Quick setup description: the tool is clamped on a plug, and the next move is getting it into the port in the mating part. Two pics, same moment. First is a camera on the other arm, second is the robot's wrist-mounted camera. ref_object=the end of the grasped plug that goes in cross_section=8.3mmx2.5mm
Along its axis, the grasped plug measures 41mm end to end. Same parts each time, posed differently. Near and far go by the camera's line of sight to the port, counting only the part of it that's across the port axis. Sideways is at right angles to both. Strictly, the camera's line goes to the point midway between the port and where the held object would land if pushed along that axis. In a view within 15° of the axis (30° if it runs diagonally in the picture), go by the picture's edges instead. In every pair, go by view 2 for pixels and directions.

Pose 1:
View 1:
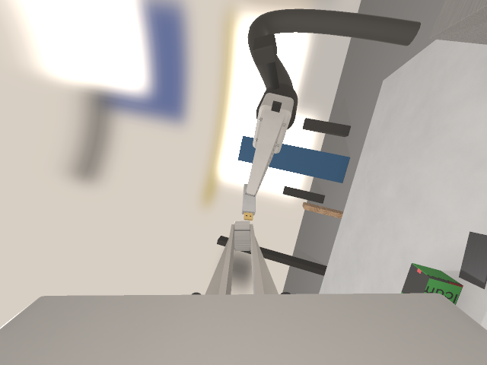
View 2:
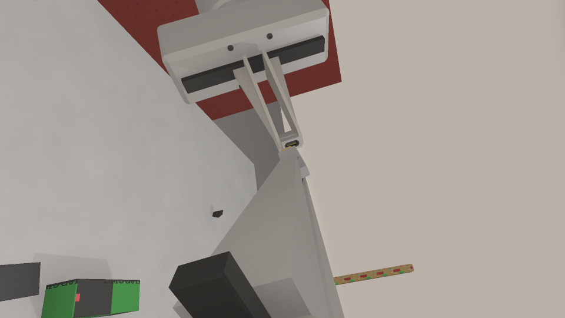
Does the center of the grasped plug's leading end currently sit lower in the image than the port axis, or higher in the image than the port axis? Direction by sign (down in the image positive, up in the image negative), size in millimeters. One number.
2.2
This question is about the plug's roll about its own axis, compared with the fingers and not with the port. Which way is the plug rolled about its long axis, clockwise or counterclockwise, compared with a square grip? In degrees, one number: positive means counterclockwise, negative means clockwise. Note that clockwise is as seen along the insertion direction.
0
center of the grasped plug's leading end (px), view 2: x=286, y=149
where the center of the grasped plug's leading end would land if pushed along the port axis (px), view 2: x=285, y=147
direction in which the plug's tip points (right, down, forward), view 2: [-0.16, -0.38, 0.91]
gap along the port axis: 3.7 mm

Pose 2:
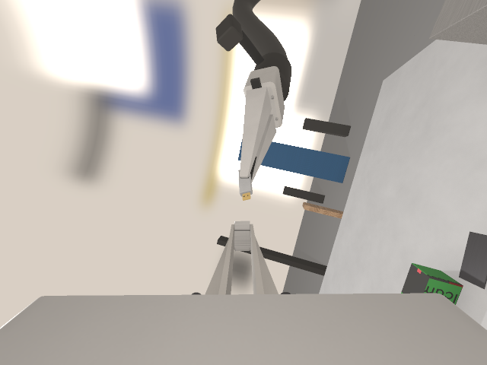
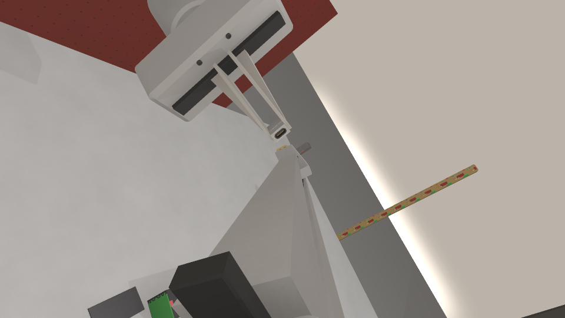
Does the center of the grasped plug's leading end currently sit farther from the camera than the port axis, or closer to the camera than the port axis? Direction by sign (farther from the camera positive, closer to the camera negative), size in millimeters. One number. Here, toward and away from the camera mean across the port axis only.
0.9
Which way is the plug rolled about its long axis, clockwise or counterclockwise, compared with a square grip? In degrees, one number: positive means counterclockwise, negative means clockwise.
0
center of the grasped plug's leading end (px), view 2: x=281, y=148
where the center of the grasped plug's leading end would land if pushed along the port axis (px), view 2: x=276, y=137
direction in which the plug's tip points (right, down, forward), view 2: [-0.27, -0.39, 0.88]
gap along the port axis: 25.2 mm
